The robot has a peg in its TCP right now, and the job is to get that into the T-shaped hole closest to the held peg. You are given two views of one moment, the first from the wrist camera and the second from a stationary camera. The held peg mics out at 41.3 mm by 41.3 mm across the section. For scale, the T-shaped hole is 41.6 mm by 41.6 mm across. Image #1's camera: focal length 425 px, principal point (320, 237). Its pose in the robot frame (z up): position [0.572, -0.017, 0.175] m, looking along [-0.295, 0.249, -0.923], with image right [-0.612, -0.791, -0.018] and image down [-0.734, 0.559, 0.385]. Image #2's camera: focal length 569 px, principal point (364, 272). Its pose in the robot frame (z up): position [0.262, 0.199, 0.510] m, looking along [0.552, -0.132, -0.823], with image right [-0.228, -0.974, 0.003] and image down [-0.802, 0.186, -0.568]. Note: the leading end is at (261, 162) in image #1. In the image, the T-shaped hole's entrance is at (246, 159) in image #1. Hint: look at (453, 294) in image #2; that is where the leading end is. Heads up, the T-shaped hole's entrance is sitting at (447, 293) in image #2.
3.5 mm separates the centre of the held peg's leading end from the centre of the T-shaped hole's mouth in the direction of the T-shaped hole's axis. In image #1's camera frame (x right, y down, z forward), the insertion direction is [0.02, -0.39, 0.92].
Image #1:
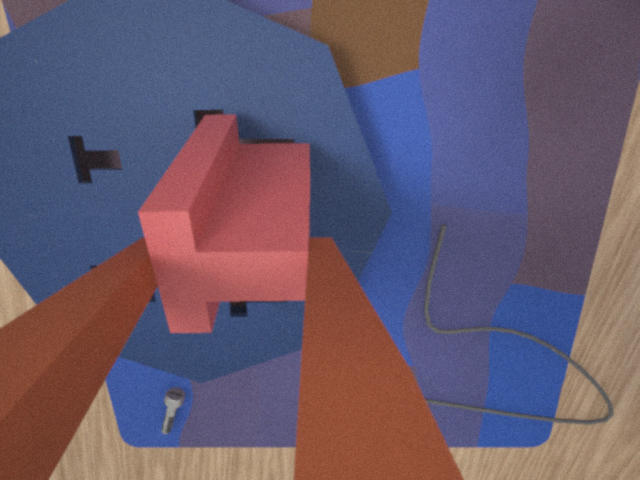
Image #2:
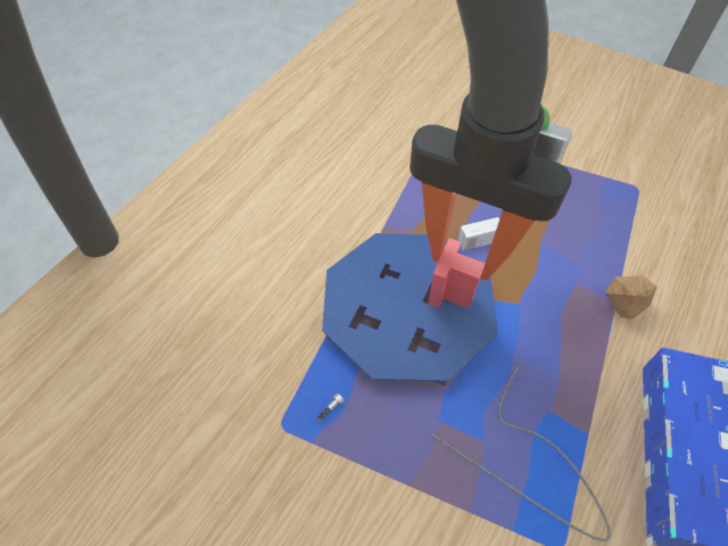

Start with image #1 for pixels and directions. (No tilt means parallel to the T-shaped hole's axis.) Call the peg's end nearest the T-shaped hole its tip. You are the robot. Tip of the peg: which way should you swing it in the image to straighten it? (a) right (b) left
a
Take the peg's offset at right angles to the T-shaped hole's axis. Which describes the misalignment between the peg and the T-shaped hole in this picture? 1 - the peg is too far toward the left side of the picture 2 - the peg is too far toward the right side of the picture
2
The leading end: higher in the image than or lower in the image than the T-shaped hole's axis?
lower
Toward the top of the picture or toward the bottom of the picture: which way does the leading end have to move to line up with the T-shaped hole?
up
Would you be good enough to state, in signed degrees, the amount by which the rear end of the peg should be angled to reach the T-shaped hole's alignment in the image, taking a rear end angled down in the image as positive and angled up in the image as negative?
-10.3°
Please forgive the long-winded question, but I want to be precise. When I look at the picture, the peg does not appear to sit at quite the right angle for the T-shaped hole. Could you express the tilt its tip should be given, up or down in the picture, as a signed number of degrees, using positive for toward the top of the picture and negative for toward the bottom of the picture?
-10.3°
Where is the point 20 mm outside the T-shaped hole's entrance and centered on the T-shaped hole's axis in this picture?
(237, 170)
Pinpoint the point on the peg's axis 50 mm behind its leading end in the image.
(246, 223)
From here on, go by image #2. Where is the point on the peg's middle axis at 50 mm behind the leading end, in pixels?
(458, 275)
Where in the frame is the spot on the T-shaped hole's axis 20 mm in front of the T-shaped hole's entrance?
(449, 283)
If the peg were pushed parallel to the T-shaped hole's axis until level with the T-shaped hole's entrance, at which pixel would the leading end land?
(452, 296)
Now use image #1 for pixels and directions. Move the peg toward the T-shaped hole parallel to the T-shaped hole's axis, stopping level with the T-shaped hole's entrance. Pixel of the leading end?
(262, 160)
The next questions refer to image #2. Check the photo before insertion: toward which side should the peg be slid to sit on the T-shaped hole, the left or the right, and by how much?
The left, 6.5 mm
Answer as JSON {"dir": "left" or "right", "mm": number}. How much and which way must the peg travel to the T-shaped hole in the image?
{"dir": "left", "mm": 6.5}
